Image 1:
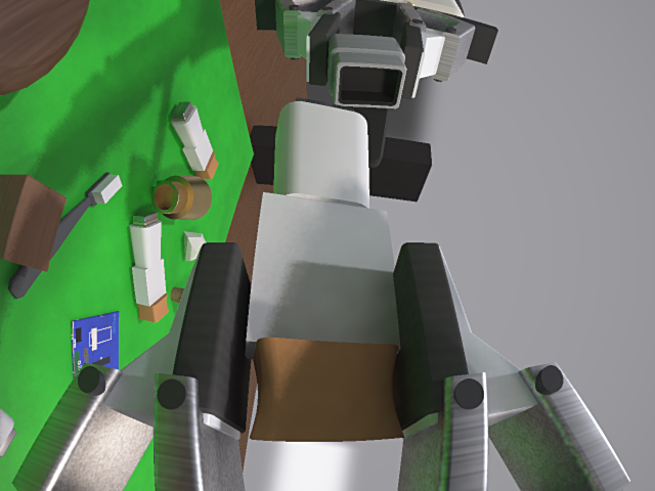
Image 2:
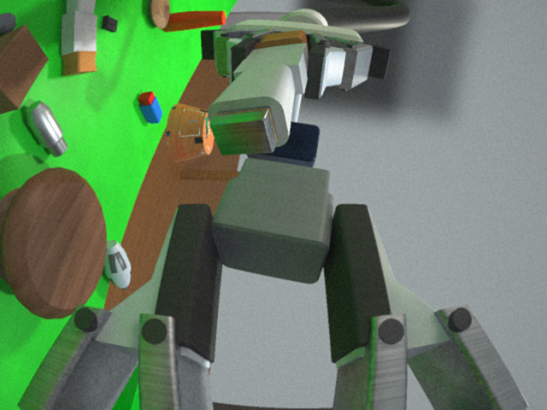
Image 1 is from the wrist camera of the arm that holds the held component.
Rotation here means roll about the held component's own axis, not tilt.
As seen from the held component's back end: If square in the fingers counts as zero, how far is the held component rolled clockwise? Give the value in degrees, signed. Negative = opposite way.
13
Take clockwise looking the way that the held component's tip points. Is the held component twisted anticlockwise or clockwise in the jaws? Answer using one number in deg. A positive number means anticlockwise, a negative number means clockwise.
-13
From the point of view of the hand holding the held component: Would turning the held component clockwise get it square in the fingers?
no
